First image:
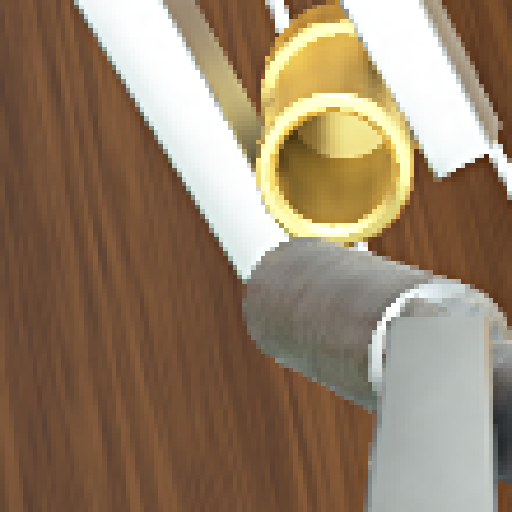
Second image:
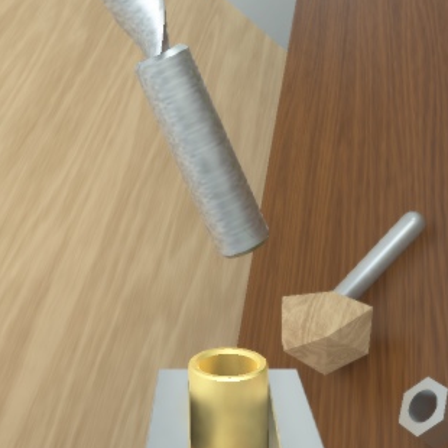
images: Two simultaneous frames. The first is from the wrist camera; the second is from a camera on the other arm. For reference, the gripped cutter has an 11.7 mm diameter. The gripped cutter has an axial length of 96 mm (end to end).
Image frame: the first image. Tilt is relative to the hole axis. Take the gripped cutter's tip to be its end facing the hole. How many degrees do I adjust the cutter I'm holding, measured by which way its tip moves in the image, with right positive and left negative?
16°
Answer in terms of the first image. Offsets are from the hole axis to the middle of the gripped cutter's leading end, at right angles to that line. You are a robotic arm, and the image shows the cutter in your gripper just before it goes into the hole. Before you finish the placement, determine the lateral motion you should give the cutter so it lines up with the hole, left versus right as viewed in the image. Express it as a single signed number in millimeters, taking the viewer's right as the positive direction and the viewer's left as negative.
+1.2 mm
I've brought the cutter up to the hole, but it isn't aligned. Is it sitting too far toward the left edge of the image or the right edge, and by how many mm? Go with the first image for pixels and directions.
The left edge, 1.2 mm
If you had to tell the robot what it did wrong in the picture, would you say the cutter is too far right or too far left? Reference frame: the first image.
I'd say it's too far left.
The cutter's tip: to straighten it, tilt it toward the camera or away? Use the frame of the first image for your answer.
Toward, by 17°.
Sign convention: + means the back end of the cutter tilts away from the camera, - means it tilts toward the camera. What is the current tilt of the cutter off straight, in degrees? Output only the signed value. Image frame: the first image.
-17
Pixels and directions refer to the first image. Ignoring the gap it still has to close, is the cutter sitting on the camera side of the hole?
No
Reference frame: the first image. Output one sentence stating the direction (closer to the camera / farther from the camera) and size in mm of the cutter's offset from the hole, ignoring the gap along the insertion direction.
The cutter is 5.1 mm farther from the camera.
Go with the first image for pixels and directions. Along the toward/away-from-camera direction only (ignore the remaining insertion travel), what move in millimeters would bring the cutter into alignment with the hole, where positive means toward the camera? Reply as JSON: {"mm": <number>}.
{"mm": 5.1}
